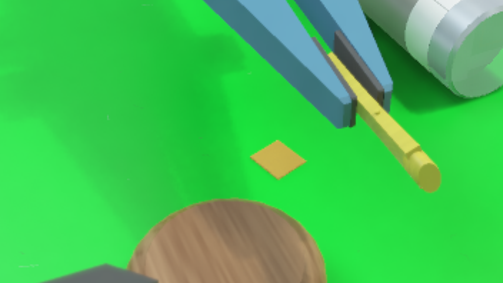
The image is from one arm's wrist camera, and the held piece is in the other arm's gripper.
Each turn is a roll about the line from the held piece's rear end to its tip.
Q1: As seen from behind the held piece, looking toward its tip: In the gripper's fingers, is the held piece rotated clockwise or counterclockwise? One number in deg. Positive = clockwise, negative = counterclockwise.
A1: 19

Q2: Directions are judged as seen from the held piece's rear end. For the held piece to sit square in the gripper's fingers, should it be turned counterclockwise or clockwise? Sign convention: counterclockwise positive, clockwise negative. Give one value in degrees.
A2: 19

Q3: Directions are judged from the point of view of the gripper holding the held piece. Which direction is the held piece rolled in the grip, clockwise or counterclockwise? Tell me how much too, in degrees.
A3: 19° clockwise

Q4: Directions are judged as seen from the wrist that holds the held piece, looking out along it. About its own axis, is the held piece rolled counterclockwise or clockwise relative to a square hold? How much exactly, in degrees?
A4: 19° clockwise
